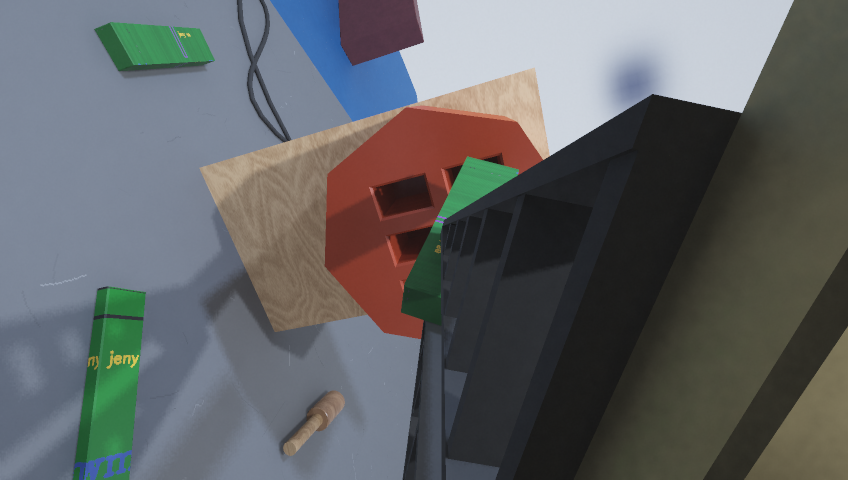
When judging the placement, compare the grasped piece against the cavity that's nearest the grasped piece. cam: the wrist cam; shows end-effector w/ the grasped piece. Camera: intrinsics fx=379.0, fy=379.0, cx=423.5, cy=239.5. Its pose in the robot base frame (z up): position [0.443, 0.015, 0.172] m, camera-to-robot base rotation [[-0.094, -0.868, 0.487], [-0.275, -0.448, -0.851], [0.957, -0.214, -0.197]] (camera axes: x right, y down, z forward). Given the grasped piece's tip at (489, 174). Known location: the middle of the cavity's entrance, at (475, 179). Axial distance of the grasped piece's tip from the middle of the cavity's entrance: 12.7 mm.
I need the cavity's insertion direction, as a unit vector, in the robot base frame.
[0.74, -0.67, 0.00]
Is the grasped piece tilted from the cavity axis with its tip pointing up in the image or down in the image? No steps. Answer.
Up
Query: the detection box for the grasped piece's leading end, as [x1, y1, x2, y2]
[463, 157, 517, 191]
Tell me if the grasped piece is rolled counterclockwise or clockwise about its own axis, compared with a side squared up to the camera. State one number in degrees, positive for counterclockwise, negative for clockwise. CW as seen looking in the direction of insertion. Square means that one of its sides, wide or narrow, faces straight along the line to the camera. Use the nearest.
4
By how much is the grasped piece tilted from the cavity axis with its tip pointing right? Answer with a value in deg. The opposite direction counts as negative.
11
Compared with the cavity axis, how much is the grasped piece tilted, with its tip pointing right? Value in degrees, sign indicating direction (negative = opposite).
11
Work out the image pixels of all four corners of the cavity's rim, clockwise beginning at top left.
(443, 170), (499, 155), (506, 188), (452, 201)
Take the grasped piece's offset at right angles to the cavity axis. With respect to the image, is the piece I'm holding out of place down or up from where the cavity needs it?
up
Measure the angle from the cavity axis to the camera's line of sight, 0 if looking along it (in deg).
11 degrees
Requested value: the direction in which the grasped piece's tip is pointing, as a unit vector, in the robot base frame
[0.85, -0.46, 0.26]
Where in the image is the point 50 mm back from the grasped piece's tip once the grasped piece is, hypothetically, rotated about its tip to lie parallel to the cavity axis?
(498, 209)
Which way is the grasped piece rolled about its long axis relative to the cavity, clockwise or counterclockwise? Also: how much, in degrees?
Clockwise, 27 degrees
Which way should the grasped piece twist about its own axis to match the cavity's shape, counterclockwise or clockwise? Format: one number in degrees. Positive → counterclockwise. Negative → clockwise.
27
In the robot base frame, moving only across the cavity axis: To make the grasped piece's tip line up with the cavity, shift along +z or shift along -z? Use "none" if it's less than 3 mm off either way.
-z
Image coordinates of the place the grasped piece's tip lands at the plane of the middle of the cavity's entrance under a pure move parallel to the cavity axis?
(488, 169)
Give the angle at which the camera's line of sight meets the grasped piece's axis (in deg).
28 degrees
